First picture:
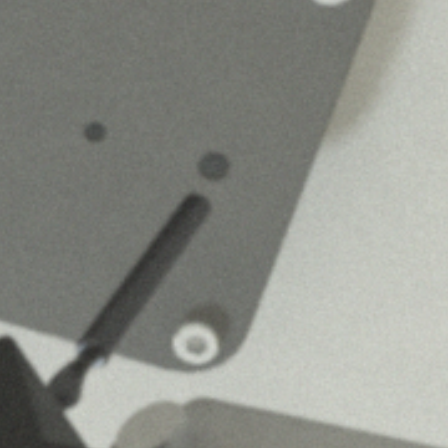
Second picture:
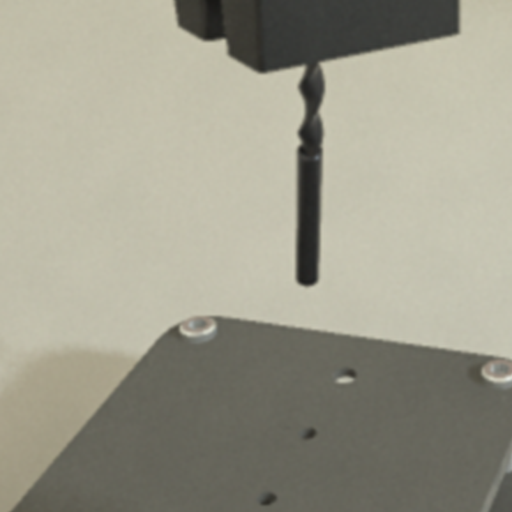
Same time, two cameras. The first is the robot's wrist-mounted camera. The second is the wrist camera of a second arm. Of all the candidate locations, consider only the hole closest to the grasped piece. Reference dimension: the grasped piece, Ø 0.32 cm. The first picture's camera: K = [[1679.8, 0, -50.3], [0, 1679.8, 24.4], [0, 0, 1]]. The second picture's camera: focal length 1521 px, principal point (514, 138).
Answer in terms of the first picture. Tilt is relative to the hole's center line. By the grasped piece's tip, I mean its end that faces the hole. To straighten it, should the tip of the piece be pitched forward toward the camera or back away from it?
The tip should be pitched back away from the camera.

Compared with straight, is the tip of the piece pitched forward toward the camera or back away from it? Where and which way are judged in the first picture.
The tip is pitched forward toward the camera.
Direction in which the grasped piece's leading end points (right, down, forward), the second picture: [-0.11, 0.67, 0.74]
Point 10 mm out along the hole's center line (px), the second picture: (340, 314)
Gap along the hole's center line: 17.1 mm
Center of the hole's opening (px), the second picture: (344, 375)
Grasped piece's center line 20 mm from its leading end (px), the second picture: (309, 181)

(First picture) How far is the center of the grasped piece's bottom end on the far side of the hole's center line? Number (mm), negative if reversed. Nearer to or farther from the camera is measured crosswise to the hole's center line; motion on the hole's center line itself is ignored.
-3.9

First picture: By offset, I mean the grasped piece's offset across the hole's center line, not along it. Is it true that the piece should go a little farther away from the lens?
Yes
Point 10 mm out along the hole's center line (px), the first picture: (216, 207)

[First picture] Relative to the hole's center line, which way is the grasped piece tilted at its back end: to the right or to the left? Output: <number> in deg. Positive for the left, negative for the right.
22.3
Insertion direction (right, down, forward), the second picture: [0.01, 0.90, 0.44]
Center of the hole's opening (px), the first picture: (214, 166)
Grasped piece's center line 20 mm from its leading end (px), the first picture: (118, 316)
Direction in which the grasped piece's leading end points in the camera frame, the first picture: [0.48, -0.42, 0.77]
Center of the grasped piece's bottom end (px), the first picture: (198, 205)
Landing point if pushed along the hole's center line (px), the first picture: (195, 134)
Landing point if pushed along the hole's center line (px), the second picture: (315, 384)
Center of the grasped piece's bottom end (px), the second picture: (307, 278)

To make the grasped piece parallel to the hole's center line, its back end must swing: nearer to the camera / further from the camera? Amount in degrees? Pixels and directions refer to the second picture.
22.6 degrees further

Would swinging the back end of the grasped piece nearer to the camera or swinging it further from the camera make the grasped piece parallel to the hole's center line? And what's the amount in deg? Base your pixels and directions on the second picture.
22.6 degrees further
